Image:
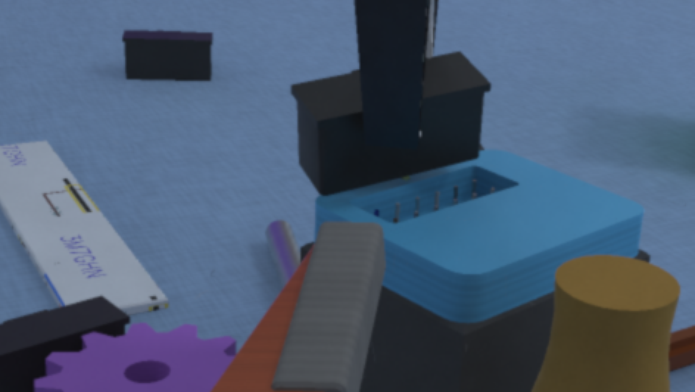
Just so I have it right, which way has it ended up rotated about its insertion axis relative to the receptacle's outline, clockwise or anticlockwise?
Clockwise
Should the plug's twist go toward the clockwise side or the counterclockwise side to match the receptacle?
counterclockwise
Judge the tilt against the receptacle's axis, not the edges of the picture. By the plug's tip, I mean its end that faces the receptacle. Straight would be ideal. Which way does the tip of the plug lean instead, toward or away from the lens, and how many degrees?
Away from the lens, 15°
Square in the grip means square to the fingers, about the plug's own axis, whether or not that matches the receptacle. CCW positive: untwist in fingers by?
-31°
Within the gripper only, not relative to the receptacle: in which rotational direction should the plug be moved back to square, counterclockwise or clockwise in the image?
Clockwise
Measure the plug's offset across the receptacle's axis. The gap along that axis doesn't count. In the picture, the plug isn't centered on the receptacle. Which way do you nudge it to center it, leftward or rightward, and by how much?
Rightward, 10.8 mm
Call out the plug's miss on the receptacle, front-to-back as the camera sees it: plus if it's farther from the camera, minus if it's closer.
+7.9 mm
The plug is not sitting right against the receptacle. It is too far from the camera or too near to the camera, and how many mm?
Too far from the camera, by 7.9 mm.
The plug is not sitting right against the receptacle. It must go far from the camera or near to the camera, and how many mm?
Near to the camera, by 7.9 mm.
